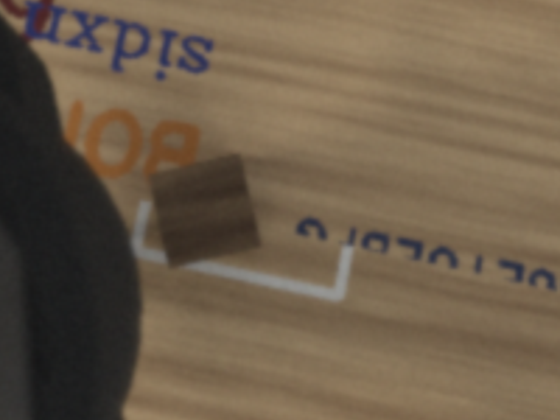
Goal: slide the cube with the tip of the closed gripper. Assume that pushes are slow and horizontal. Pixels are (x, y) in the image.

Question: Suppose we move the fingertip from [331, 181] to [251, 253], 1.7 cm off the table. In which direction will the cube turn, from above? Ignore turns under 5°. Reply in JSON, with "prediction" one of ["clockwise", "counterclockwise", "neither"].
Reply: {"prediction": "clockwise"}
